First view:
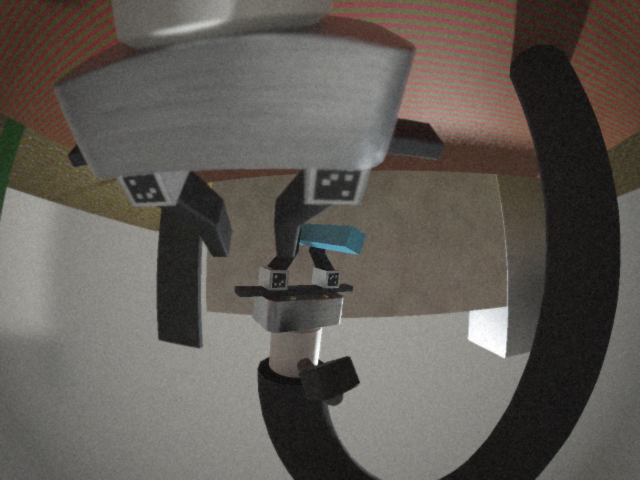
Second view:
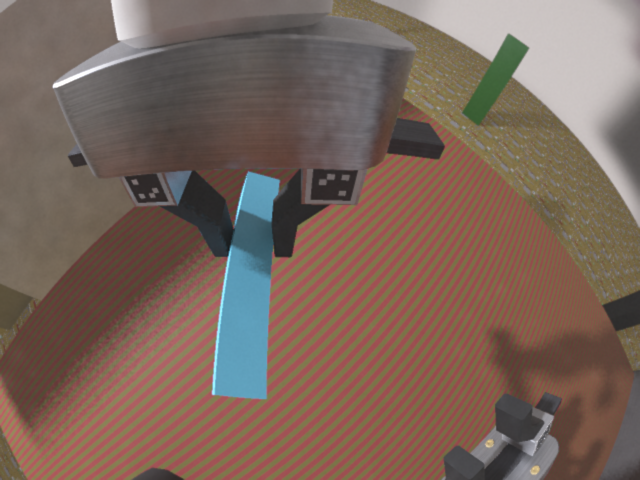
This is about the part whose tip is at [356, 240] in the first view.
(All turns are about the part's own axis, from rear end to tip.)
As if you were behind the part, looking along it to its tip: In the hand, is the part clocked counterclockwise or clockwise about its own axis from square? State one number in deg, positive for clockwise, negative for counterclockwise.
-19
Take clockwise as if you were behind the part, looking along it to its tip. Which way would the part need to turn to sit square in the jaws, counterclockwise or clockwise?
Clockwise
